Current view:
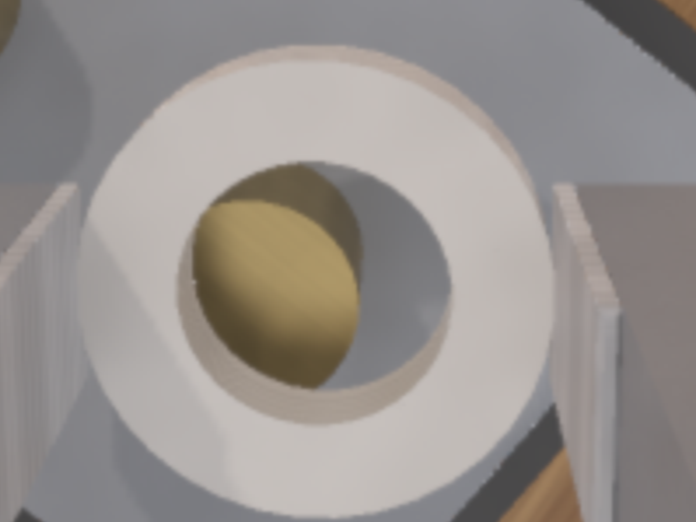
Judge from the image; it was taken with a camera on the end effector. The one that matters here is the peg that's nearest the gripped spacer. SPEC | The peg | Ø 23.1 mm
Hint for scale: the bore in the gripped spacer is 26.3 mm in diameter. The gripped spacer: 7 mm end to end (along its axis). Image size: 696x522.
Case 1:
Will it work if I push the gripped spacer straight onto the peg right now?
No. Swing the gripped spacer's back end 3° right, pivoting on its leading end. Shift the gripped spacer 6.4 mm left and 8.1 mm farther from the camera. Then guide it straight on.
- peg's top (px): x=248, y=306
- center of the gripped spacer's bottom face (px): x=321, y=267
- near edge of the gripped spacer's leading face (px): x=371, y=50
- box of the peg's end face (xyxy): [139, 201, 358, 409]
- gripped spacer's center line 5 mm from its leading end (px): x=316, y=285
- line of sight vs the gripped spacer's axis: 22°
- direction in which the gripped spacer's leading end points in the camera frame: [0.05, -0.17, 0.98]
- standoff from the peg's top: 5.7 mm
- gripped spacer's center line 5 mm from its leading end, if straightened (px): x=318, y=285
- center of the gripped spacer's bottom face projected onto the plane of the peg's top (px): x=325, y=247
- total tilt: 3°
